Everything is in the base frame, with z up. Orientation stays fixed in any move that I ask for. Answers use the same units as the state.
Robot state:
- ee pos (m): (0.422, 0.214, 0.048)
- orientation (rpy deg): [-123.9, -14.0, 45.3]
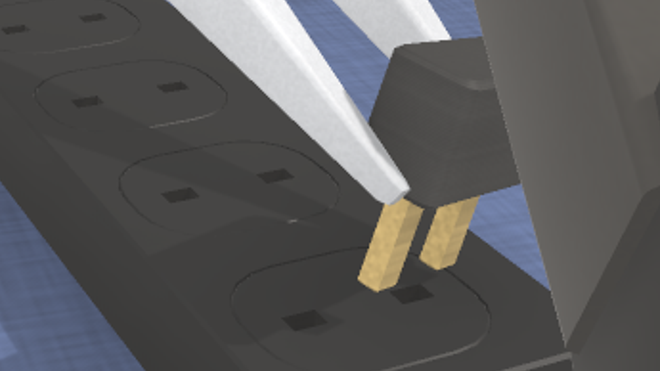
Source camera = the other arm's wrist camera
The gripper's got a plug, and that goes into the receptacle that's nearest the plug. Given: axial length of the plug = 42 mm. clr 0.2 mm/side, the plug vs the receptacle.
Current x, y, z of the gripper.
(0.422, 0.214, 0.048)
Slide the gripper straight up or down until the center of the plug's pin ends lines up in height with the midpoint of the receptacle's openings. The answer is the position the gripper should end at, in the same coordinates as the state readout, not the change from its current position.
(0.422, 0.214, 0.042)
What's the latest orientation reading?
[-123.9, -14.0, 45.3]
